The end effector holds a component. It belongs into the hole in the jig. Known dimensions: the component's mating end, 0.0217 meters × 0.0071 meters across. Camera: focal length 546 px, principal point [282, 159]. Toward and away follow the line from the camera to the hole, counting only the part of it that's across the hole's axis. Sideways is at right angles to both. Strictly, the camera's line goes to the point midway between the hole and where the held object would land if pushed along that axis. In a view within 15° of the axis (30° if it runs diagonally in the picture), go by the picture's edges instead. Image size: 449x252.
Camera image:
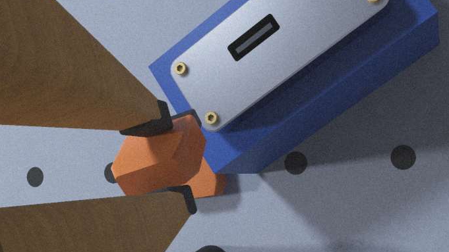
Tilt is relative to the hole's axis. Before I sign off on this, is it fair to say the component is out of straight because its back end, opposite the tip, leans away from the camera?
No
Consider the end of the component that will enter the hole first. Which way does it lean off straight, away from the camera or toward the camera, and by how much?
Away from the camera, 29°
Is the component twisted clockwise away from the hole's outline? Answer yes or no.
Yes
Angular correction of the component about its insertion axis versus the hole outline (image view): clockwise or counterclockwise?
counterclockwise
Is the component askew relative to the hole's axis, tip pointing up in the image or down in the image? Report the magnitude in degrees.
Up, 25°
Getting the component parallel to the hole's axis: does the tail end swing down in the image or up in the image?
Up
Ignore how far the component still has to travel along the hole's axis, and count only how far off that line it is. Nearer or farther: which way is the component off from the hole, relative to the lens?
Farther
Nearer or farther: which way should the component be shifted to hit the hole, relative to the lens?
Nearer
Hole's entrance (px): [253, 37]
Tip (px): [171, 125]
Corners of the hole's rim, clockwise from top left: [226, 47], [270, 12], [281, 27], [236, 62]
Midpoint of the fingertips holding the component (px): [167, 160]
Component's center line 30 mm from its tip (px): [154, 171]
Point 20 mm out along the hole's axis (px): [234, 24]
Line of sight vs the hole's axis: 24°
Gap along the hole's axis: 24 mm
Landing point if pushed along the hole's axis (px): [199, 130]
